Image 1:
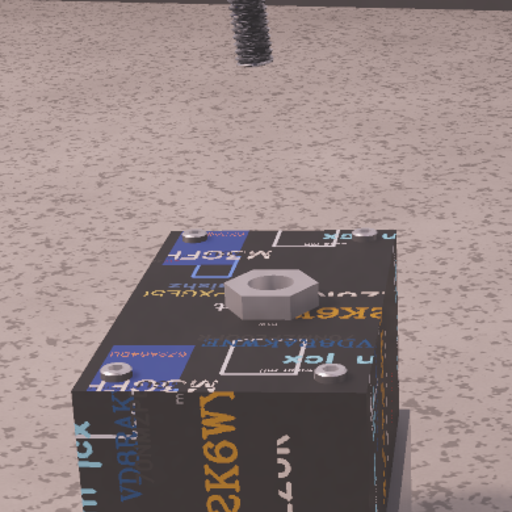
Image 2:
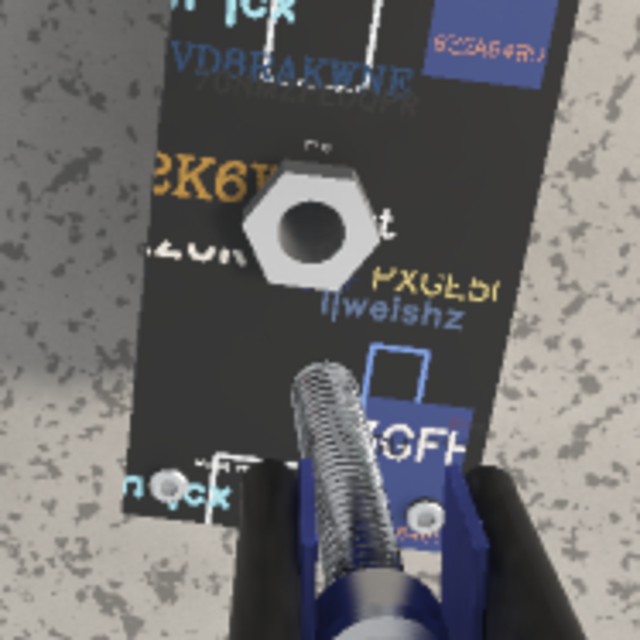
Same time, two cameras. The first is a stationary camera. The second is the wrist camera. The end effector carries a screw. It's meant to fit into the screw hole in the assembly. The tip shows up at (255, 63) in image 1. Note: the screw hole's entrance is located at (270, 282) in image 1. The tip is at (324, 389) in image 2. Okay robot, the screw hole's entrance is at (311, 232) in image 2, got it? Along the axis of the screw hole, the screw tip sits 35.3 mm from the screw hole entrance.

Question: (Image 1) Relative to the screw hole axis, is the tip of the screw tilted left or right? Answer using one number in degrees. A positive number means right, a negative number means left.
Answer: 5
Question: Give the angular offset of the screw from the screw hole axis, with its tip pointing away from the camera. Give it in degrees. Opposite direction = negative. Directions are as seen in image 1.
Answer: 0
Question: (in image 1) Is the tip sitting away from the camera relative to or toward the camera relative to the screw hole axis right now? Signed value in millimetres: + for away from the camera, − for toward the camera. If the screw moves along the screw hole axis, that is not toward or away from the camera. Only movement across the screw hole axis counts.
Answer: -0.1
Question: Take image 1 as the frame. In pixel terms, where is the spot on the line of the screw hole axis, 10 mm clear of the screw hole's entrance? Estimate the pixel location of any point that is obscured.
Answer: (268, 223)
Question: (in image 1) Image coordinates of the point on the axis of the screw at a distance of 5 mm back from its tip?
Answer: (251, 31)
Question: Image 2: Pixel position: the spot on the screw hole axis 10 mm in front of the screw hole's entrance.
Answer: (312, 270)
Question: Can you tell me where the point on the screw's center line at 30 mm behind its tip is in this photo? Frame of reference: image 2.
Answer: (368, 597)
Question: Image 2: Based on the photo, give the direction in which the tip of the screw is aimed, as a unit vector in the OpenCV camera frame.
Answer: [-0.02, -0.40, 0.92]
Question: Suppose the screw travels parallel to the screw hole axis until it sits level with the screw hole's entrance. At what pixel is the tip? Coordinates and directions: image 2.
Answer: (318, 232)
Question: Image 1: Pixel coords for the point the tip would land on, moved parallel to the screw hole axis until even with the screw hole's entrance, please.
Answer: (266, 283)
